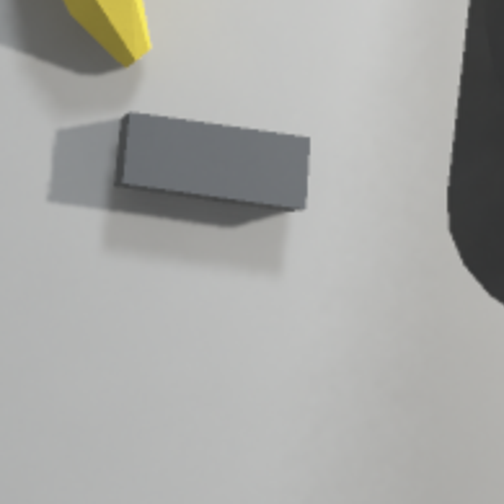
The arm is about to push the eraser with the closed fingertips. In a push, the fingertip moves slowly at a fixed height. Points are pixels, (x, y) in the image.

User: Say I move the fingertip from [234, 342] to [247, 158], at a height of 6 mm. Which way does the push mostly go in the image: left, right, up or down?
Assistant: up

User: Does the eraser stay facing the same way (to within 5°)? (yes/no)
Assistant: no
